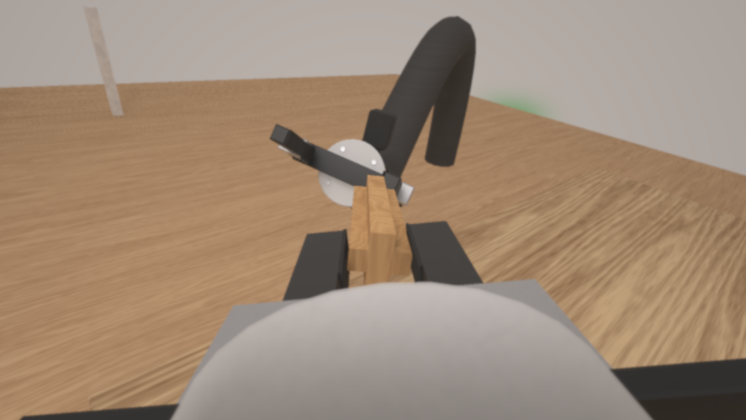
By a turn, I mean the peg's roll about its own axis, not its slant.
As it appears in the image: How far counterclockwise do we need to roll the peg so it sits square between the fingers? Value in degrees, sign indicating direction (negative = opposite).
11
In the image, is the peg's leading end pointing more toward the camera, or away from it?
Away
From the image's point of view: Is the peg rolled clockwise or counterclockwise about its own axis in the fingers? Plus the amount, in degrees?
11° clockwise
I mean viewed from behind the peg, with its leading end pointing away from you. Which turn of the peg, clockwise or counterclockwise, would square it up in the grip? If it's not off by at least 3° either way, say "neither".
Counterclockwise
